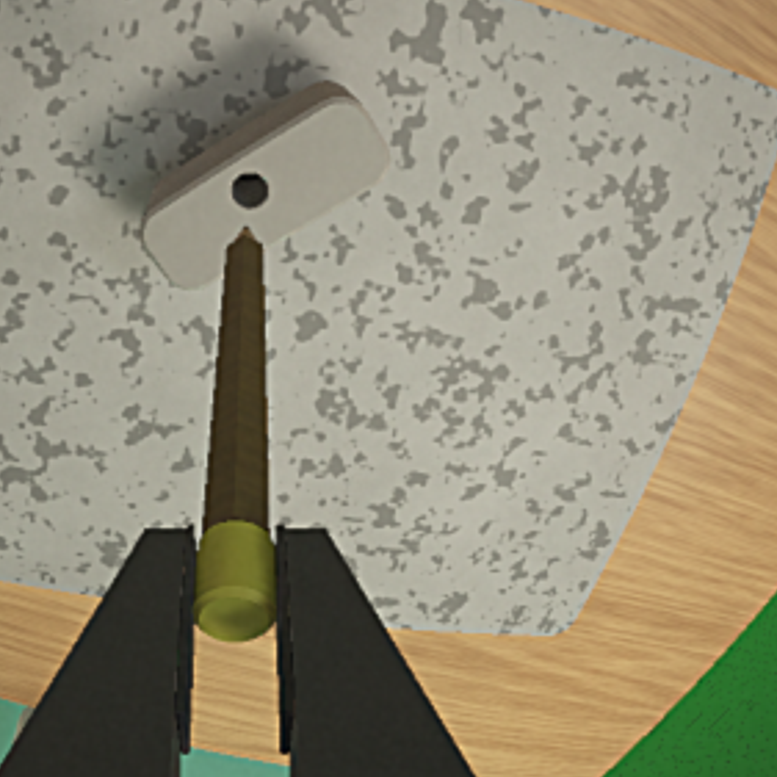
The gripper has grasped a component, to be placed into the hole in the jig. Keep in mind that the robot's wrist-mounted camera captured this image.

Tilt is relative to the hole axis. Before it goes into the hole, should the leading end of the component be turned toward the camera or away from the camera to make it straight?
away

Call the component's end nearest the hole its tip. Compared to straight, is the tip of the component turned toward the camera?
Yes

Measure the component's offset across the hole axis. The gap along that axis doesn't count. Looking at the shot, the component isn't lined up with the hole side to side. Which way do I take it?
Right
